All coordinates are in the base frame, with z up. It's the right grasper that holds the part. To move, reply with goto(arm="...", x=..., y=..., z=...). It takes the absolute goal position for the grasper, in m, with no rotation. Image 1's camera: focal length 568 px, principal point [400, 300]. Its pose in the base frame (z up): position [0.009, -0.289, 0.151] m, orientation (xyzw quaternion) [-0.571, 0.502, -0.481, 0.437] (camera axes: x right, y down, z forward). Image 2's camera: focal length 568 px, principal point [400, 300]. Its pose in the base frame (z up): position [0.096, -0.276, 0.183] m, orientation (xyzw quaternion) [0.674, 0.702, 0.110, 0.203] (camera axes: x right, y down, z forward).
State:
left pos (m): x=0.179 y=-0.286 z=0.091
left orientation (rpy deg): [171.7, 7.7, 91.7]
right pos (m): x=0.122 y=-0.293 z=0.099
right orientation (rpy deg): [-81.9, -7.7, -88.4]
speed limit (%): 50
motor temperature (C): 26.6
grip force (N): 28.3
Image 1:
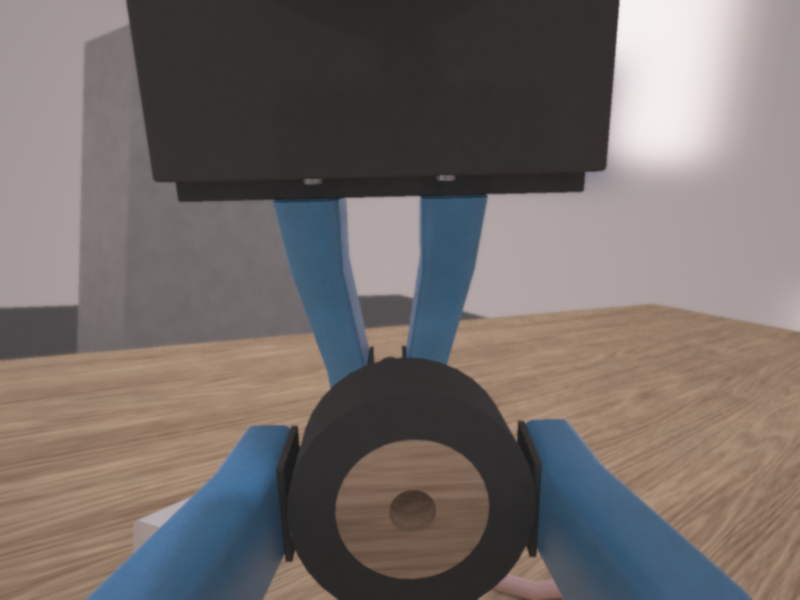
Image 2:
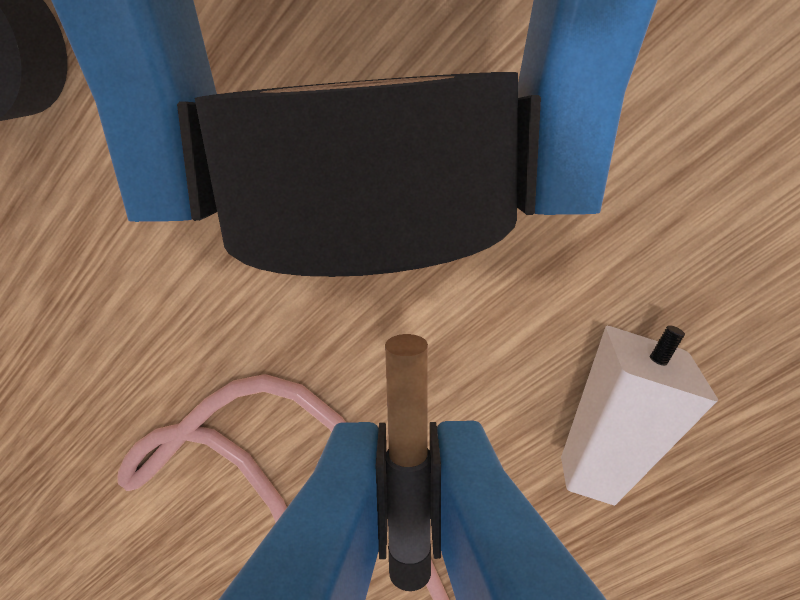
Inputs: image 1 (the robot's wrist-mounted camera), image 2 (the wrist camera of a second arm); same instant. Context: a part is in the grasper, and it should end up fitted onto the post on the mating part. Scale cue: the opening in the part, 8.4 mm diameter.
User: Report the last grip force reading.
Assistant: 28.3 N
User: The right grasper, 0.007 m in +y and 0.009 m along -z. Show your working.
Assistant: Now at x=0.122 y=-0.293 z=0.099
Move by x=0.000 y=0.007 z=-0.009
x: 0.122 + 0.000 = 0.122
y: -0.293 + 0.007 = -0.286
z: 0.099 - 0.009 = 0.090
Final answer: goto(arm="right", x=0.122, y=-0.286, z=0.090)
